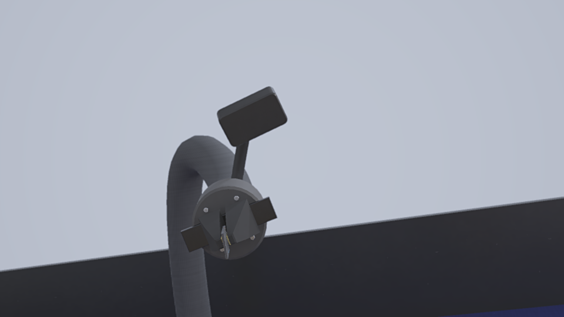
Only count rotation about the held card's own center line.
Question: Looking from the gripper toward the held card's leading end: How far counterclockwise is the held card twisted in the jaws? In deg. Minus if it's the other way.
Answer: 12

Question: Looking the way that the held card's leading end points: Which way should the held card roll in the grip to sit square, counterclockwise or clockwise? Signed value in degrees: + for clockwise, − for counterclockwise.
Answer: 12
